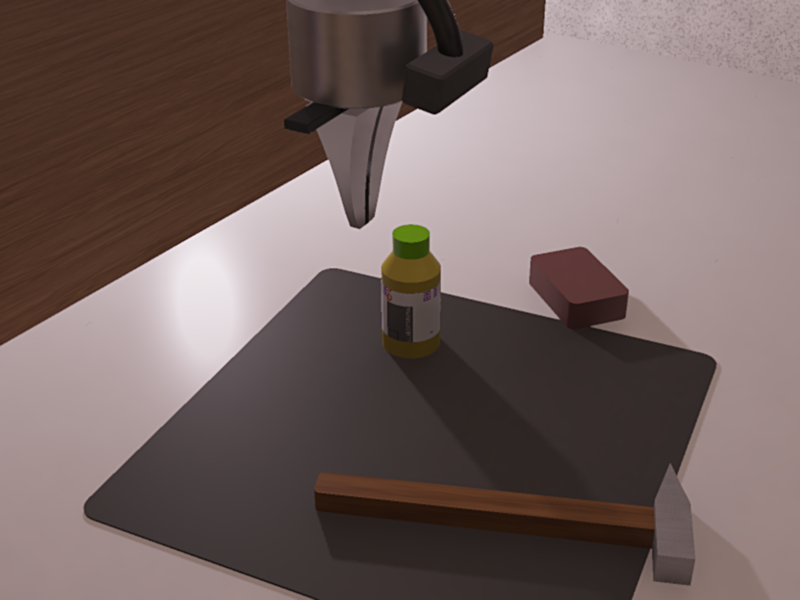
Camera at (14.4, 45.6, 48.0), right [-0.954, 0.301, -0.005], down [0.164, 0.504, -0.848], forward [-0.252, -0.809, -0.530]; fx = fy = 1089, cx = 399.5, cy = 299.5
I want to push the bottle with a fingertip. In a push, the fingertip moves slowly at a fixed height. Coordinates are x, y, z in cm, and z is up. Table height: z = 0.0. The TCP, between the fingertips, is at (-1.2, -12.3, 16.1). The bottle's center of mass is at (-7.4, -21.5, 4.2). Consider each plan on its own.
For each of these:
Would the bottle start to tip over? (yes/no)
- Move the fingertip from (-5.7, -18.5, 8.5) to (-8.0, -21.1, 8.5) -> yes
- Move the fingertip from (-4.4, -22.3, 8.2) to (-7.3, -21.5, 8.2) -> yes
